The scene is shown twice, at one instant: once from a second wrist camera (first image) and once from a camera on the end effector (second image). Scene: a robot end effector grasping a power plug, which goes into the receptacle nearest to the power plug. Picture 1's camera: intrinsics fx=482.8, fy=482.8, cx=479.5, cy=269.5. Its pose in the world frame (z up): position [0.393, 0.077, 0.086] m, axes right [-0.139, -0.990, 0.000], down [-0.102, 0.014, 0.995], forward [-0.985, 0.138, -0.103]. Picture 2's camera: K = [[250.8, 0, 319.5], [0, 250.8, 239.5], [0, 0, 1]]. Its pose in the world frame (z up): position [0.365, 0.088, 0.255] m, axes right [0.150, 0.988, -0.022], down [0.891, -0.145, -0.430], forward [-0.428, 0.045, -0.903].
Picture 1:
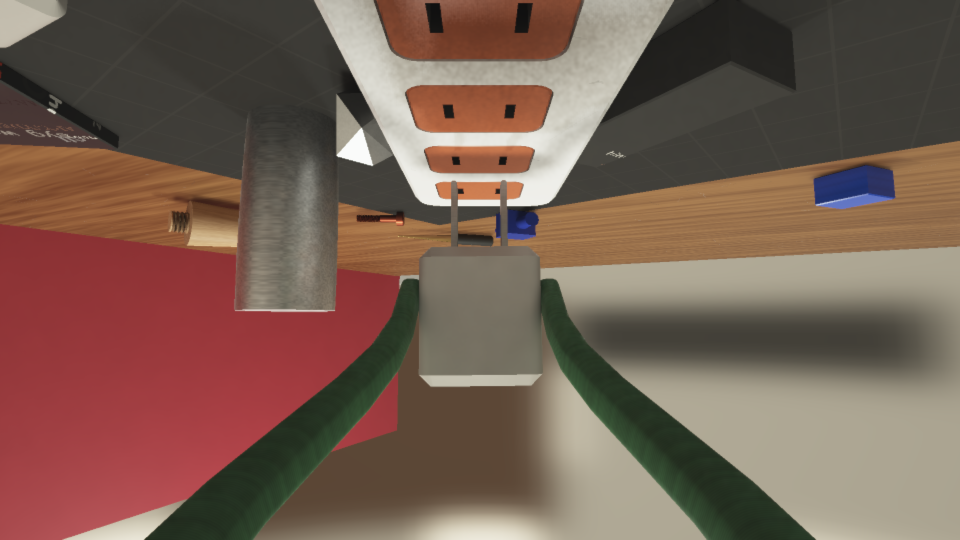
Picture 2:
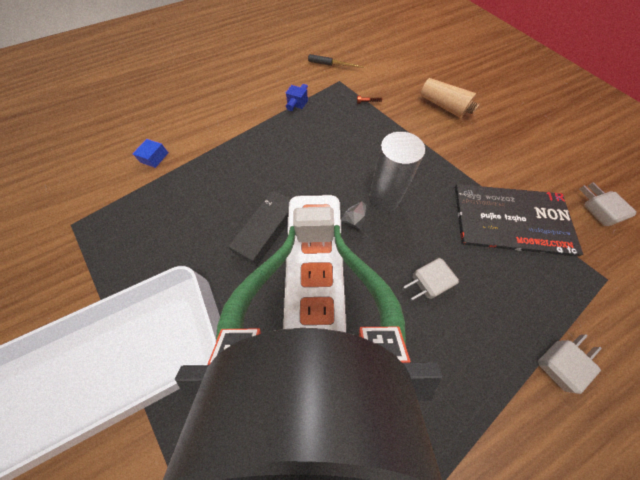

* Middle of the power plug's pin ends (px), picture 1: (478, 183)
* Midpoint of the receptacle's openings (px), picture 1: (479, 160)
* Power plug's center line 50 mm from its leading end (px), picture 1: (480, 379)
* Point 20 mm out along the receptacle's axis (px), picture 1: (479, 233)
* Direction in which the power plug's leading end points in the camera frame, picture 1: [-0.01, -0.99, 0.11]
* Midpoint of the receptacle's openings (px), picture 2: (316, 242)
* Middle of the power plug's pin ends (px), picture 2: (316, 243)
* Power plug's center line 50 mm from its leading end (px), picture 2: (313, 215)
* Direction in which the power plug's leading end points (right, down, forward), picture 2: [0.03, 0.42, 0.91]
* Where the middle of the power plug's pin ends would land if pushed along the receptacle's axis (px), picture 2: (316, 246)
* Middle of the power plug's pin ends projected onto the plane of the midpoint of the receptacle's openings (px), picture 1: (478, 154)
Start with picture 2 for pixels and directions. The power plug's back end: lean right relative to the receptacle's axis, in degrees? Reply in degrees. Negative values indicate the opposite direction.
-1
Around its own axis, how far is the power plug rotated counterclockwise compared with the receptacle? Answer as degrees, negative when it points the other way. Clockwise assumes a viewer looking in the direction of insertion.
0
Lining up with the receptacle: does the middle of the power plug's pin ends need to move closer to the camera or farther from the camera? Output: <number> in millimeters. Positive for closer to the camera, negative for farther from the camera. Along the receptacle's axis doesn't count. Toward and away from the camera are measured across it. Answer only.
-4.7
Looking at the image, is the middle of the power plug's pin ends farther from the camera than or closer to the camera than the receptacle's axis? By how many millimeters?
Closer, 4.7 mm
